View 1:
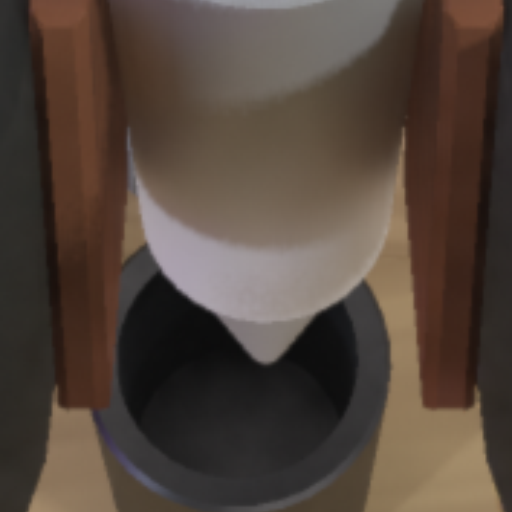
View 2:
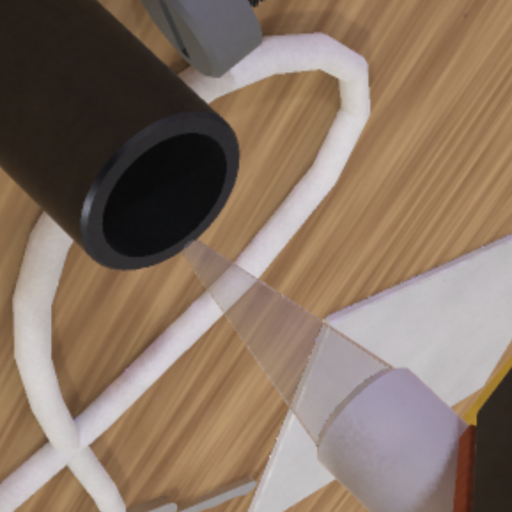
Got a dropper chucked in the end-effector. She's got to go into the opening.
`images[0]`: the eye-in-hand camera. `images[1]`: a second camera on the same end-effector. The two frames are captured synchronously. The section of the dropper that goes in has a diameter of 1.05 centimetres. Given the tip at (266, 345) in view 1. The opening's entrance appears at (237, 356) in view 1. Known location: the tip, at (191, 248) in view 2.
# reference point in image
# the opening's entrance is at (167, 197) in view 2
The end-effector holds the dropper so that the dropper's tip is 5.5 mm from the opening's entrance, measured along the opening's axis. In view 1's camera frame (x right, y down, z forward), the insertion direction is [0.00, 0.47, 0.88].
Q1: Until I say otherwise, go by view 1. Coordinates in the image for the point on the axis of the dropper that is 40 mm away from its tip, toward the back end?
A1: (266, 71)
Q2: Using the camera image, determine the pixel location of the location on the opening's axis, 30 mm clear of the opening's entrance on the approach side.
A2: (232, 182)
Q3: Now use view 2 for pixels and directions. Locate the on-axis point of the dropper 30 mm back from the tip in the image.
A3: (407, 456)
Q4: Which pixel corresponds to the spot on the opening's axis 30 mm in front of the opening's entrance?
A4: (379, 402)
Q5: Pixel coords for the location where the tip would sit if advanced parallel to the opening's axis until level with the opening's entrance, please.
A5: (153, 211)
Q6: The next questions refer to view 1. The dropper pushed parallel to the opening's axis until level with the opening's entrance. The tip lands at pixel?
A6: (265, 371)
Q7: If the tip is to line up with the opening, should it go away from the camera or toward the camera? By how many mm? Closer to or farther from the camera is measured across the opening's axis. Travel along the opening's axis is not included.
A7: away, 1 mm
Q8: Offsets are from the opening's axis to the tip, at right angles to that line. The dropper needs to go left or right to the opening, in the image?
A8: Left
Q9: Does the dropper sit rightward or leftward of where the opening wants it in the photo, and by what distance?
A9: Rightward, 2 mm
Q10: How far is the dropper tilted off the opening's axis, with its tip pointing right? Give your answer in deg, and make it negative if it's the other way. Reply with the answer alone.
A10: 0
